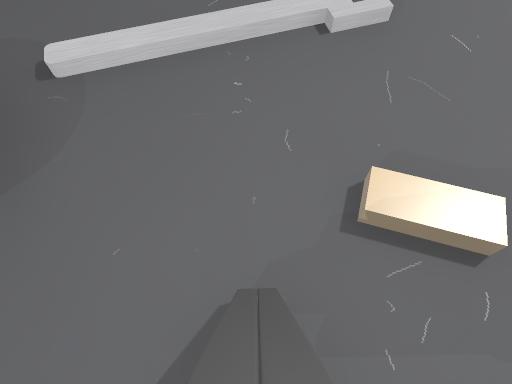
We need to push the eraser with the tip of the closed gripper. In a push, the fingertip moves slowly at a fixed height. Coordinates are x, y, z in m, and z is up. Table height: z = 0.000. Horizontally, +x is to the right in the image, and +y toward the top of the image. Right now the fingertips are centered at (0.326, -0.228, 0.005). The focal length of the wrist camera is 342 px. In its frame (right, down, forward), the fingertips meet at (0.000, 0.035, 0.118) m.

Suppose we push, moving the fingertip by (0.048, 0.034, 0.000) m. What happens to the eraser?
It slides, and turns clockwise by about 15° (seen from above).

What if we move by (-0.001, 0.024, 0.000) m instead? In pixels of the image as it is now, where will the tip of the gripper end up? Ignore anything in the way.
(255, 228)

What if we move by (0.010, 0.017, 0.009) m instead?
(285, 239)
